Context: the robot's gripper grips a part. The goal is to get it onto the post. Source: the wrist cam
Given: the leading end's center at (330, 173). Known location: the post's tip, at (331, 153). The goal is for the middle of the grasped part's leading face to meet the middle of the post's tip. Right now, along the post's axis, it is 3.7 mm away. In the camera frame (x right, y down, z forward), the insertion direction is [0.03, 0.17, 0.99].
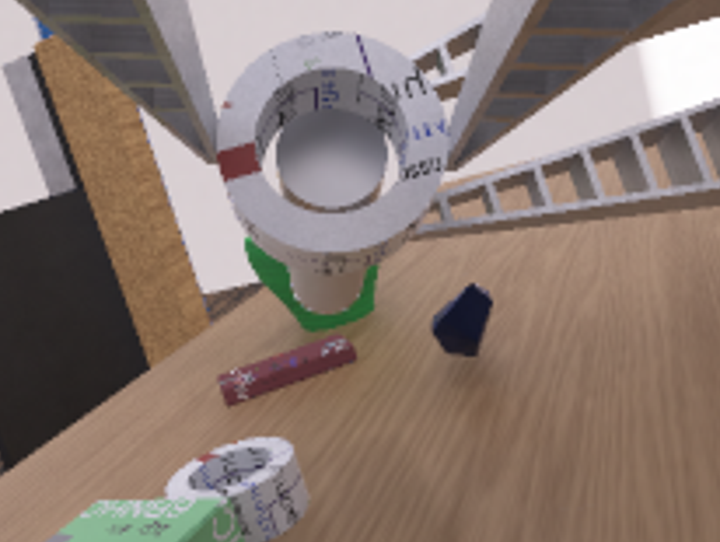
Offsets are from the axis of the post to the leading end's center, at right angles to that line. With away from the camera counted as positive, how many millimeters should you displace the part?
5.3 mm
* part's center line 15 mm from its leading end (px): (331, 143)
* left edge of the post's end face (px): (275, 151)
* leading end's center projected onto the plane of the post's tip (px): (330, 179)
